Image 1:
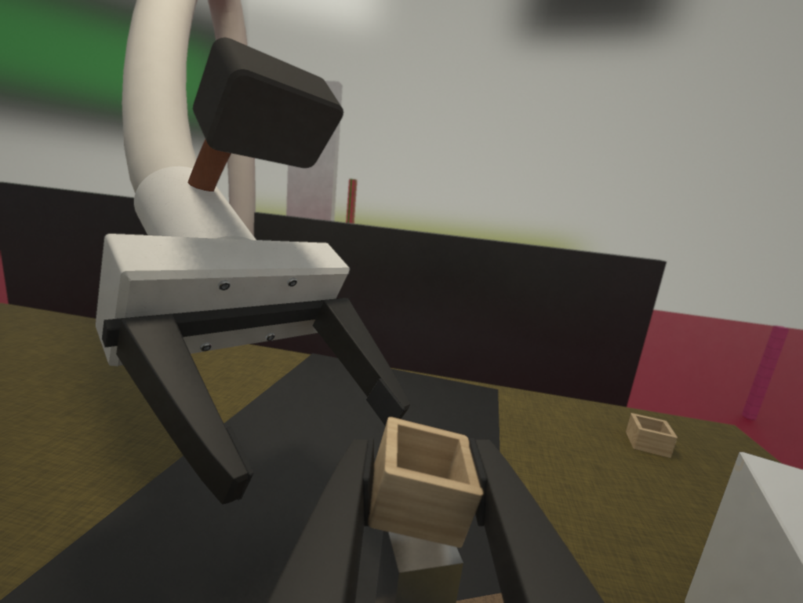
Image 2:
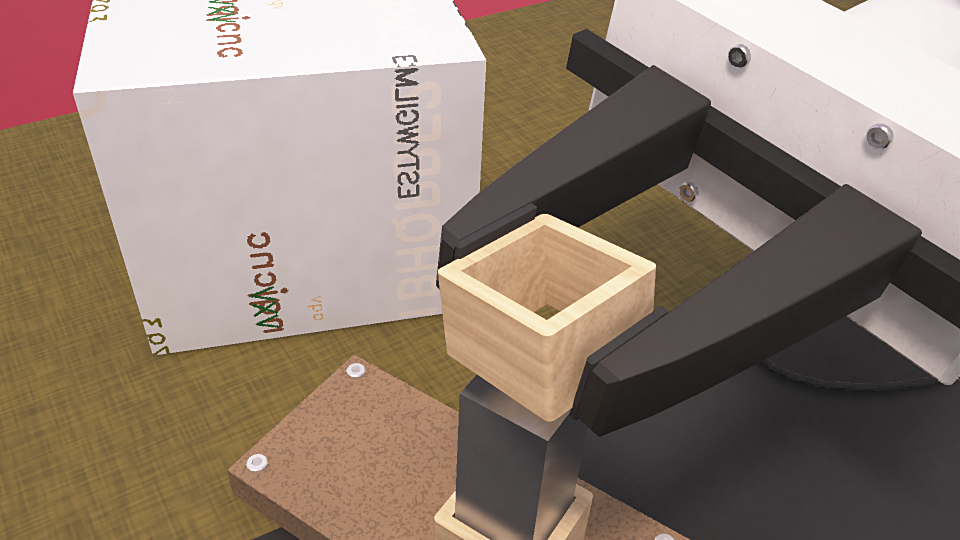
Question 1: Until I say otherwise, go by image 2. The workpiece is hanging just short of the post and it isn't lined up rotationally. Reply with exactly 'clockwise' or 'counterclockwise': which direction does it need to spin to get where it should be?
counterclockwise

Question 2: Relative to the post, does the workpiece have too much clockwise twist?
Yes.

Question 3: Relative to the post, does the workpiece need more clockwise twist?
No.

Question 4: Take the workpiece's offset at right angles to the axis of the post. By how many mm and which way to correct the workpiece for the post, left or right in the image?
2.7 mm left

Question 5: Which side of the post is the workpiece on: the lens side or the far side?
the lens side

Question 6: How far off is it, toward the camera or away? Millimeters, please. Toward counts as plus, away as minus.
+3.0 mm

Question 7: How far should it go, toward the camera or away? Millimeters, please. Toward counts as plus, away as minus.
-3.0 mm

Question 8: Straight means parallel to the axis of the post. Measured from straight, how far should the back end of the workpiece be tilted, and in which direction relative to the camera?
6°, toward the camera

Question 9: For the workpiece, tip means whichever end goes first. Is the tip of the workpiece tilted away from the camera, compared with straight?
No

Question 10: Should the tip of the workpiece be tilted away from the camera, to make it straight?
Yes

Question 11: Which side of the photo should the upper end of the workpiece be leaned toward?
The right.
